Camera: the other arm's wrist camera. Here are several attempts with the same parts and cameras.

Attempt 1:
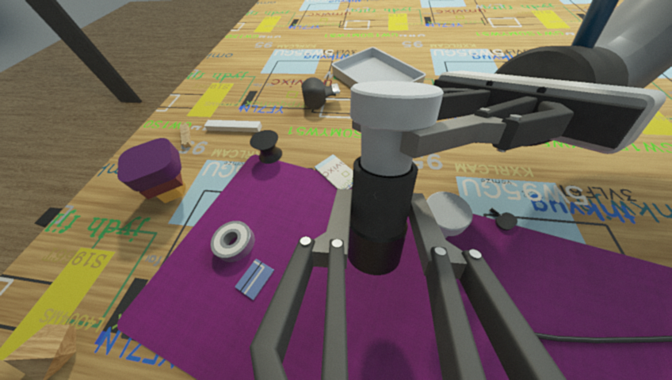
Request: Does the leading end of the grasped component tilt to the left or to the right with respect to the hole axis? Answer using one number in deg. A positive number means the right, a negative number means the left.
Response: 0
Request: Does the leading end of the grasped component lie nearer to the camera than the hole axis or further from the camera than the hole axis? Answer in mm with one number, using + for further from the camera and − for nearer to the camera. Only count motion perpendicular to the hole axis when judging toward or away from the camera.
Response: 0.0
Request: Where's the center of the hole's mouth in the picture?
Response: (385, 164)

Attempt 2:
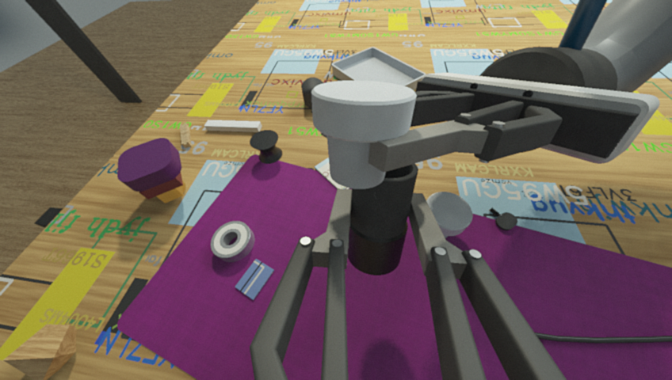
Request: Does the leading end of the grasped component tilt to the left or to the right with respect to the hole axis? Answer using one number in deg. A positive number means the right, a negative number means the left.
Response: -1
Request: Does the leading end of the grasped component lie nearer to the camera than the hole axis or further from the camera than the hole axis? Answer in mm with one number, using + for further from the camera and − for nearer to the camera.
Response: -17.5
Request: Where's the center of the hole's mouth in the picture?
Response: (385, 164)

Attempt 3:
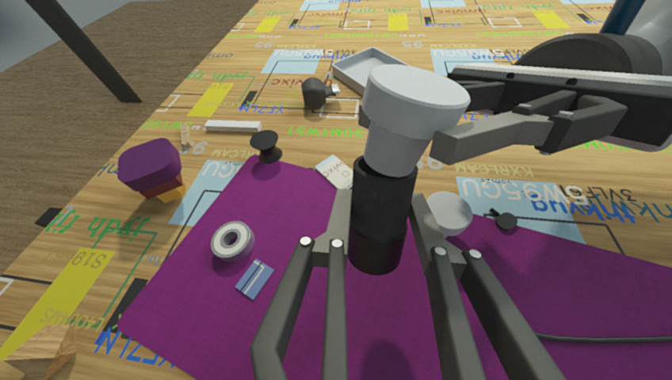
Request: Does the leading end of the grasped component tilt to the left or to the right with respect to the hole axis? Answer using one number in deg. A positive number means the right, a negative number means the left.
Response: -11
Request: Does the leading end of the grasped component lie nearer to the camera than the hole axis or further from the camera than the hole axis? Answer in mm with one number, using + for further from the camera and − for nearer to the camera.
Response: -5.3
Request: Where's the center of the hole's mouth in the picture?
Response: (385, 164)

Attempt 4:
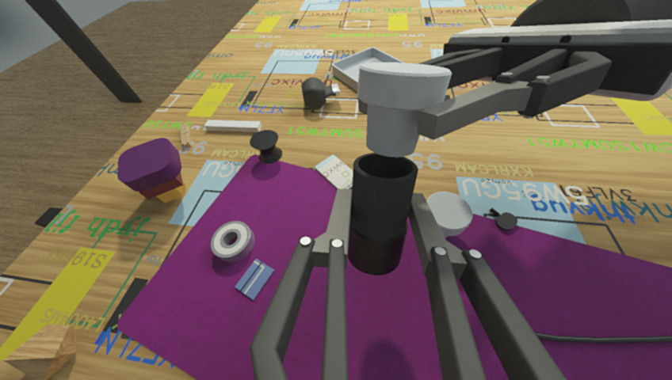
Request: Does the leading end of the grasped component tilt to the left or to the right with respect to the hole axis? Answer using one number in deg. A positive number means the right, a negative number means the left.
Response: -2
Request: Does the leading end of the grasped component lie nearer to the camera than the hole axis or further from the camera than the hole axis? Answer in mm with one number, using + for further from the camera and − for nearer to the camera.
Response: 7.2
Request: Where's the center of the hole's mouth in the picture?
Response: (385, 164)

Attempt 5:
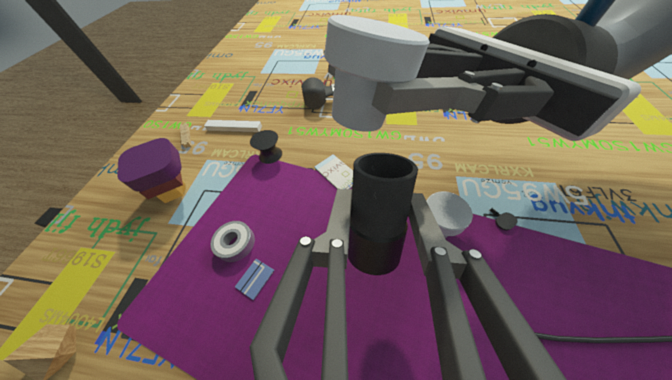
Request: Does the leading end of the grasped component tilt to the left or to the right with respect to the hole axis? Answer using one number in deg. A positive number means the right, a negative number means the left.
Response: -11
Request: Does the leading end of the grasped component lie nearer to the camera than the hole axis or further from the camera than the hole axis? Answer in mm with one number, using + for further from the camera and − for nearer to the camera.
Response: 2.4
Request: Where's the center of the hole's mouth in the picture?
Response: (385, 164)

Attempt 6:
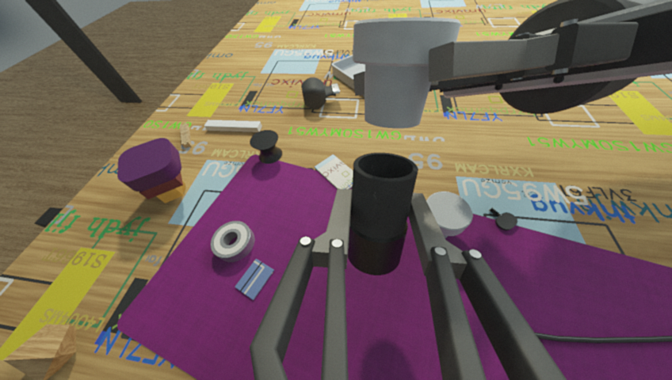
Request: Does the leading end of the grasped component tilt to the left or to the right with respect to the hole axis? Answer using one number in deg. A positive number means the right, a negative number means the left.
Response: 0
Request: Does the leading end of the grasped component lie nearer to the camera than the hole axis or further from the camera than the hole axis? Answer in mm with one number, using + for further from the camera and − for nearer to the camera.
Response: -0.2
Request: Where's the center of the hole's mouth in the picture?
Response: (385, 164)

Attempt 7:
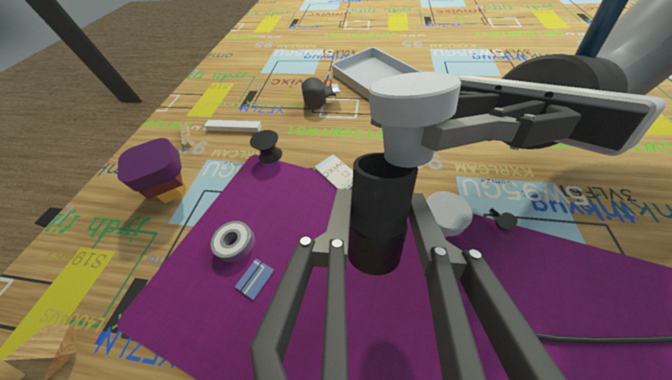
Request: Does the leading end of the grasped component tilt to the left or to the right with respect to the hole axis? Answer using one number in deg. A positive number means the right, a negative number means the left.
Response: 7
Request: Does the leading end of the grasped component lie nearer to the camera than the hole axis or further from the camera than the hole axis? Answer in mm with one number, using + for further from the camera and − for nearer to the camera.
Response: 12.4
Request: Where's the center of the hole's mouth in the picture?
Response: (385, 164)

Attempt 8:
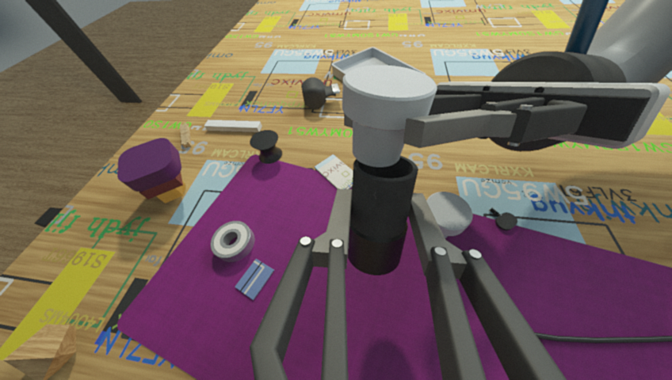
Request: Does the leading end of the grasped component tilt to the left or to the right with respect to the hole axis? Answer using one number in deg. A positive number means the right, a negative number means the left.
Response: -4
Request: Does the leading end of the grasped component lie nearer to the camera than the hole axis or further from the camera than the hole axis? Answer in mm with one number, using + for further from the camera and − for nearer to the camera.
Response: 5.1
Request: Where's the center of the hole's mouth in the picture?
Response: (385, 164)
